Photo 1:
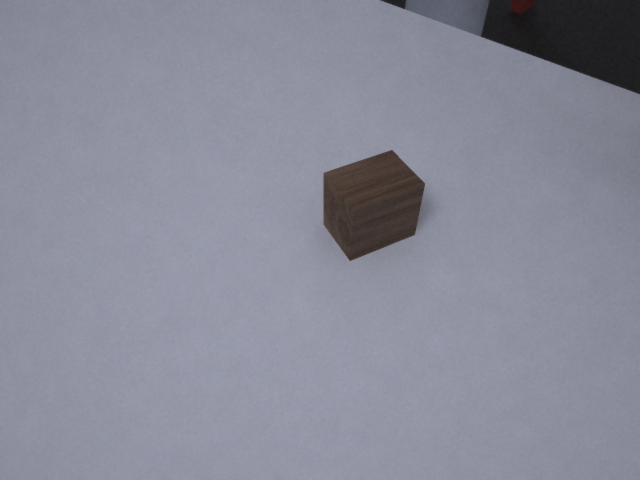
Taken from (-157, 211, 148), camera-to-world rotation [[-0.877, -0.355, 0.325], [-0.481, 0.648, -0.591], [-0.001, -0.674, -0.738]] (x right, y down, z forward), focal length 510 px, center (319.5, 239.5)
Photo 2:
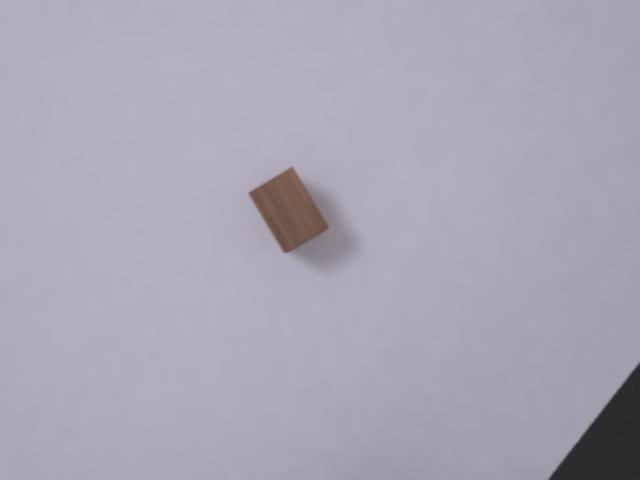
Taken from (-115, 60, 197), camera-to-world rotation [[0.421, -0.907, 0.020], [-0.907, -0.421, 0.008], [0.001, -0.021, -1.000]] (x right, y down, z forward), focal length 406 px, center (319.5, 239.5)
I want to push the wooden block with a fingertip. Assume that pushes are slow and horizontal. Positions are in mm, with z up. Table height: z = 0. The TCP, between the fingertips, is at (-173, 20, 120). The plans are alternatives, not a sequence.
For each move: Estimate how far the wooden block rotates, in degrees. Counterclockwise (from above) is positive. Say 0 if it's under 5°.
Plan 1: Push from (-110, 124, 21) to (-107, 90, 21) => 0
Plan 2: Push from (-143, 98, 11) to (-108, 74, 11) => 59
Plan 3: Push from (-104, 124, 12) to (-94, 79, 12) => -30
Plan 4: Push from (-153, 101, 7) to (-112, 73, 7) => 51
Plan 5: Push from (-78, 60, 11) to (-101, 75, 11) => 0
